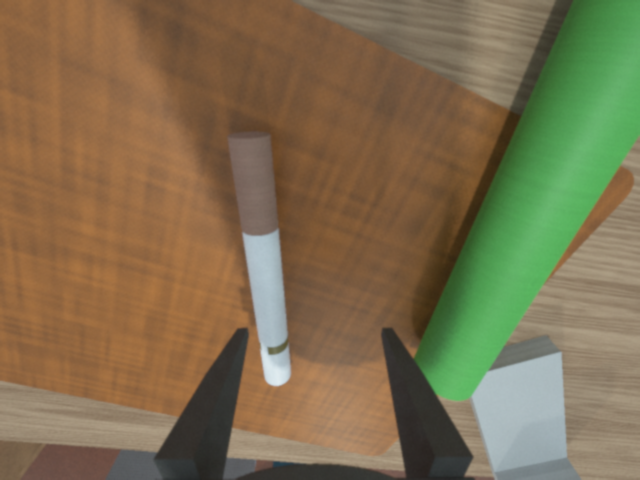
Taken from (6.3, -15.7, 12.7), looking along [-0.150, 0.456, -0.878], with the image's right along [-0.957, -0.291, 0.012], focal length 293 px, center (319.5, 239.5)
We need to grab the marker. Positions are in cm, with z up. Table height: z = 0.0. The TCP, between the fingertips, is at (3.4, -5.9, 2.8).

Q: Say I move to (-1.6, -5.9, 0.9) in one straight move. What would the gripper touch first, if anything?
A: The rod

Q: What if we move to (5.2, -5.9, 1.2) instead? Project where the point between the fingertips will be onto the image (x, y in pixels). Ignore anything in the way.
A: (280, 300)

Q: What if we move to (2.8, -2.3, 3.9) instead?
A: (307, 401)

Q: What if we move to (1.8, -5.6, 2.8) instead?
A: (346, 342)

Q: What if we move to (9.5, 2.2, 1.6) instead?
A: (180, 389)

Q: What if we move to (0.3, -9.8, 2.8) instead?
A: (413, 281)

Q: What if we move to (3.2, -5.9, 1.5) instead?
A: (319, 312)
